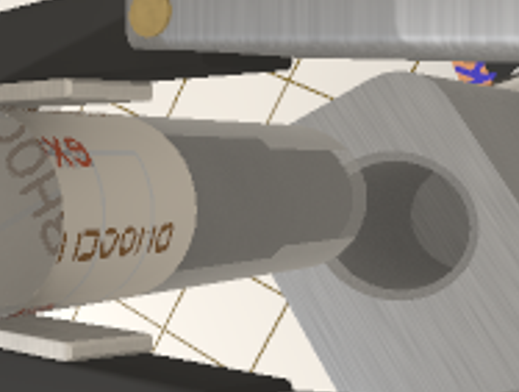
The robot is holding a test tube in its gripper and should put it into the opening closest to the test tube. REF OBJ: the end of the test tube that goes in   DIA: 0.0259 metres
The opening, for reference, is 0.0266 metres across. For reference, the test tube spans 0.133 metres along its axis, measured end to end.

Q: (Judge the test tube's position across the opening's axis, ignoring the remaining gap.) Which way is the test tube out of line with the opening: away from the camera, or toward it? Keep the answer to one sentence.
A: It is out of line away from the camera.
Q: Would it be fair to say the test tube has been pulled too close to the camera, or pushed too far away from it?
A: pushed
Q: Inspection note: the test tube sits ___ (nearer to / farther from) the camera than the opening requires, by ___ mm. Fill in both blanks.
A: Farther from, 2.5 mm
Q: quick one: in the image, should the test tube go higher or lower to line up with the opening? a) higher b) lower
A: b
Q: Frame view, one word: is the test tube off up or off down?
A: up
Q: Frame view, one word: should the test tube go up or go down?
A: down
